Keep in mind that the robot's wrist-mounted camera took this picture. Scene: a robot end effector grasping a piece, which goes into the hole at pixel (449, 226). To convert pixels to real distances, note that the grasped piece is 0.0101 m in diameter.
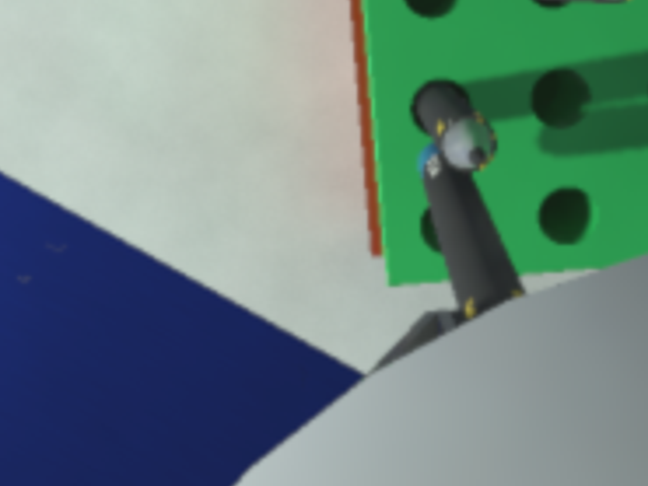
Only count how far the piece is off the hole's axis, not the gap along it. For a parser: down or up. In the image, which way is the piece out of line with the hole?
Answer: up

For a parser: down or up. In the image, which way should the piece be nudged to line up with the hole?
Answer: down

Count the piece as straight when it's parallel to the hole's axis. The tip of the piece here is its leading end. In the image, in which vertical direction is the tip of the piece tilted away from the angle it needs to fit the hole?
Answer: Up

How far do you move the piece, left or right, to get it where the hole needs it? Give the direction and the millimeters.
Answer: 3.0 mm right
